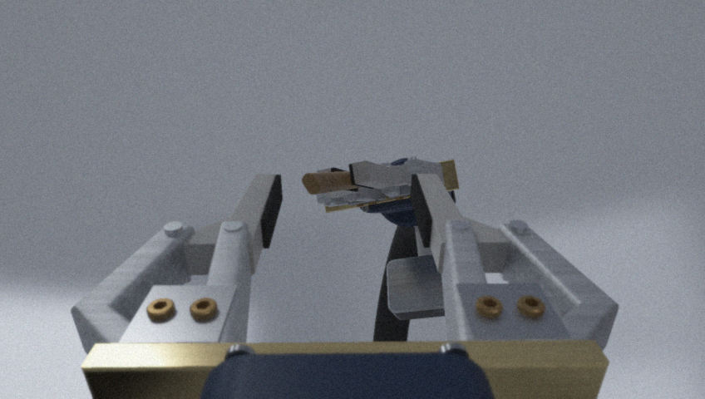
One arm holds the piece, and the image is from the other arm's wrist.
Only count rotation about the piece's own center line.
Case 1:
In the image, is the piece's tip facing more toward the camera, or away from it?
Toward
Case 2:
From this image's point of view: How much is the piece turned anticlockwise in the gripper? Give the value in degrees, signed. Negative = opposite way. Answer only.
23
